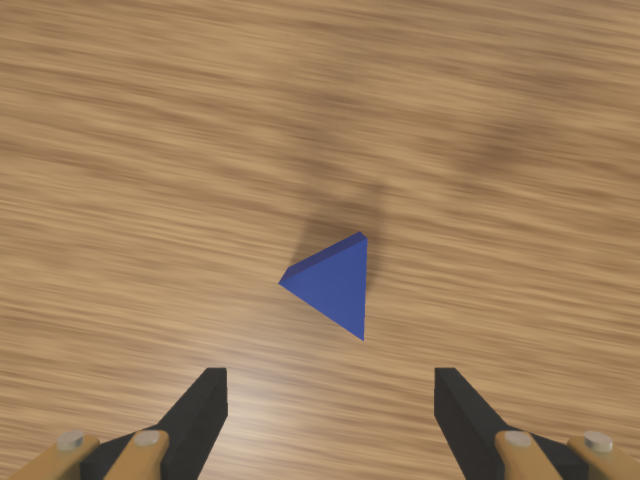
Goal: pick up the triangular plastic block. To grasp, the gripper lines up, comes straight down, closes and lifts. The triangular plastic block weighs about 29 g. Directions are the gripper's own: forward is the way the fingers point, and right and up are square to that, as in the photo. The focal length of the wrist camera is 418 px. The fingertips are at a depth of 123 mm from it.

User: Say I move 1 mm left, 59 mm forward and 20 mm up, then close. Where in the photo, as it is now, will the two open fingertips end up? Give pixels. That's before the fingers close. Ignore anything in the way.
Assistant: (257, 286) and (398, 285)

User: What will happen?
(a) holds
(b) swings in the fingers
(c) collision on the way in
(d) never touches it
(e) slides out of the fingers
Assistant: a

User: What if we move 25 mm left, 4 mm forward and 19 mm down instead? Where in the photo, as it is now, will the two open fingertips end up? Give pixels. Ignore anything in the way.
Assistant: (153, 445) and (349, 446)

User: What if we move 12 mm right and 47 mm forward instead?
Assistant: (284, 339) and (434, 339)

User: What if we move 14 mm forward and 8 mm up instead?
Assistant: (237, 348) and (423, 348)

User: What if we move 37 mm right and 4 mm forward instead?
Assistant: (351, 385) and (554, 385)
